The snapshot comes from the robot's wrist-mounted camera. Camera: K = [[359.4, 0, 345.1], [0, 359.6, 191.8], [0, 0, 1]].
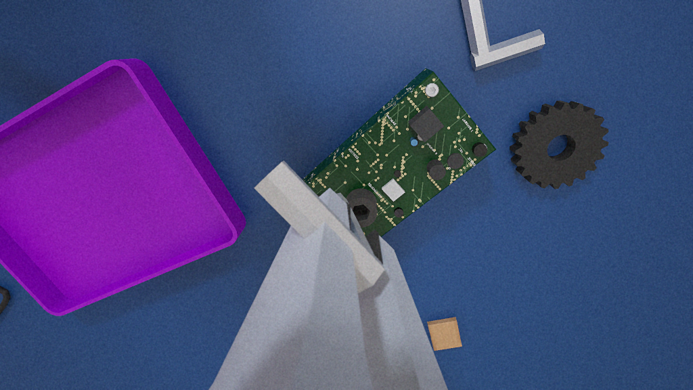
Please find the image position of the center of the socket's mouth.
(360, 212)
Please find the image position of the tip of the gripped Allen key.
(337, 202)
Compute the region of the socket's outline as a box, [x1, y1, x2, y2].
[351, 204, 369, 220]
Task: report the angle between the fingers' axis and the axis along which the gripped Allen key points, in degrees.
18 degrees
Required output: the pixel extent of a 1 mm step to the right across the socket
2.1
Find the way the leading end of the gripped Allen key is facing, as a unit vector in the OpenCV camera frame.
[-0.08, -0.15, 0.99]
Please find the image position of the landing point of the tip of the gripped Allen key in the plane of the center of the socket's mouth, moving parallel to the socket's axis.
(339, 189)
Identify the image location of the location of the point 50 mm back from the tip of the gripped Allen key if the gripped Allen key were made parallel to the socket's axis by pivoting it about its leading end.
(323, 270)
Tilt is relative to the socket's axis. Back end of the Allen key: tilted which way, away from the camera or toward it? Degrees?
Toward the camera, 15°
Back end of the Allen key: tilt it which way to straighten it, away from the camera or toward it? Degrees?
Away from the camera, 15°
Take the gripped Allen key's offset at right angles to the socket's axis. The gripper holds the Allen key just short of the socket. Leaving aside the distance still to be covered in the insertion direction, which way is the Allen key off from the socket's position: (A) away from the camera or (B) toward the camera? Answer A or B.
B
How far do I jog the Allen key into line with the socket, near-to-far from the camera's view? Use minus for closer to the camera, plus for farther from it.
+10.5 mm
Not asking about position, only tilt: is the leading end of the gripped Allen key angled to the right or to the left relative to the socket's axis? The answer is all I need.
left
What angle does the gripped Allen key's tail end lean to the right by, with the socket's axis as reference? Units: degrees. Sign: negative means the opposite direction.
+6
